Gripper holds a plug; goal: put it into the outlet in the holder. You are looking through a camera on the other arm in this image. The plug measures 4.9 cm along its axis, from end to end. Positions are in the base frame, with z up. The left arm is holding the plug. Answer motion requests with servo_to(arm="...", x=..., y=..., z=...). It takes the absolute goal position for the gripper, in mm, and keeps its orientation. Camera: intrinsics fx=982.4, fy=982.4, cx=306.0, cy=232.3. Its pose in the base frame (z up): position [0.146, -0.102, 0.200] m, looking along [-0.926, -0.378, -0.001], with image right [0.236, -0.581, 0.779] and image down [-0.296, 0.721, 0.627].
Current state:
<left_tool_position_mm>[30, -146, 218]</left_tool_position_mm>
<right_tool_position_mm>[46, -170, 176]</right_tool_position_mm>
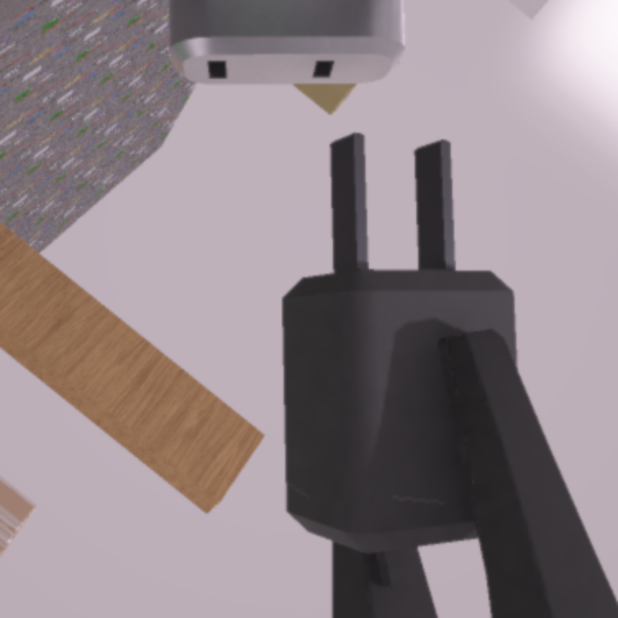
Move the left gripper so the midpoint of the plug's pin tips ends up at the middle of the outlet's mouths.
servo_to(arm="left", x=36, y=-140, z=201)
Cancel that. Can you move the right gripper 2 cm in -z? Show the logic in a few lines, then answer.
Now at [46, -170, 176]
Move by [0, 0, -20]
x: 46 + 0 = 46
y: -170 + 0 = -170
z: 176 - 20 = 156
Answer: servo_to(arm="right", x=46, y=-170, z=156)
